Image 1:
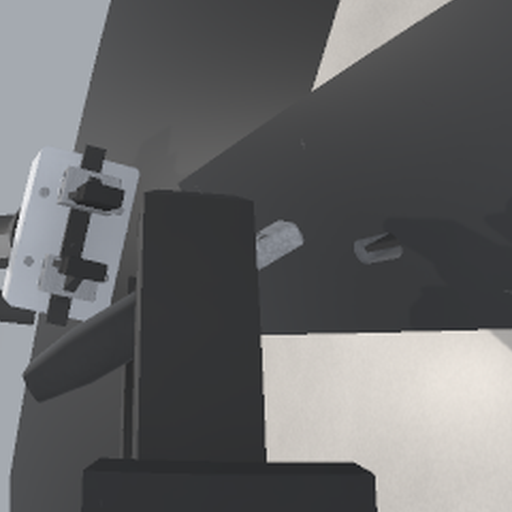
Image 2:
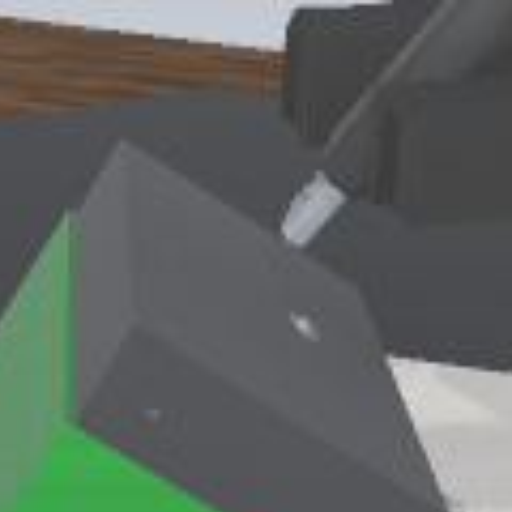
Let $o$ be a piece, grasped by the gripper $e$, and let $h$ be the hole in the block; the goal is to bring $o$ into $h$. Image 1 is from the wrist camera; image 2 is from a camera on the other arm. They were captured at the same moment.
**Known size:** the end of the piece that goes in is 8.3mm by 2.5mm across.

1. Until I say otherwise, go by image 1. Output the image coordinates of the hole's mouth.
x=376, y=248

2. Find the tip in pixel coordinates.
x=292, y=230

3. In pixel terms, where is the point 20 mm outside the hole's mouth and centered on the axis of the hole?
x=221, y=330

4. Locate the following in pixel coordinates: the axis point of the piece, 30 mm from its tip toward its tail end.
x=46, y=375

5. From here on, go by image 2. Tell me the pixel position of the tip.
x=297, y=224

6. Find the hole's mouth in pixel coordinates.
x=304, y=326

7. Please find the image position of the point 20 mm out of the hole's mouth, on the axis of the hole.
x=425, y=131

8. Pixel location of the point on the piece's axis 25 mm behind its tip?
x=481, y=14

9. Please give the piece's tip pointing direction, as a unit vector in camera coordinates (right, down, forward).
[-0.65, 0.56, 0.52]

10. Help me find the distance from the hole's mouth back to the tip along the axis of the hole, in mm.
7 mm

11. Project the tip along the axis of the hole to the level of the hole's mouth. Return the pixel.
x=252, y=298

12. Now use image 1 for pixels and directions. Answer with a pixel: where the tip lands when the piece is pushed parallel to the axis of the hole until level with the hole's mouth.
x=345, y=205

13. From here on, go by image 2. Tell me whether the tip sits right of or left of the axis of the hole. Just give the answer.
Left

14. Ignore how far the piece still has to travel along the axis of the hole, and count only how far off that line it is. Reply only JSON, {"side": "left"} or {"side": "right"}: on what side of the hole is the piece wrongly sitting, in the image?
{"side": "left"}

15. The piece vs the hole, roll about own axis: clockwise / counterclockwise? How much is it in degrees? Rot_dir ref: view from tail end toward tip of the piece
Clockwise, 4°

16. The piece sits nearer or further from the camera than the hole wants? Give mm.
Nearer, 3 mm.

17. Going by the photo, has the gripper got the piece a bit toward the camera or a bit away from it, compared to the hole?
A bit toward the camera, 3 mm.

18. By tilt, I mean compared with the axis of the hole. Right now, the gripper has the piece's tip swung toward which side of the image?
Left

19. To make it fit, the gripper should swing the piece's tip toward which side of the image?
Right

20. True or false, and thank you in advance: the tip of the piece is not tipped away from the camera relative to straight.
False

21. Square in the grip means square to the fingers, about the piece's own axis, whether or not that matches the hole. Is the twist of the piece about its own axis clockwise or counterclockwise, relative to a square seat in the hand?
Clockwise
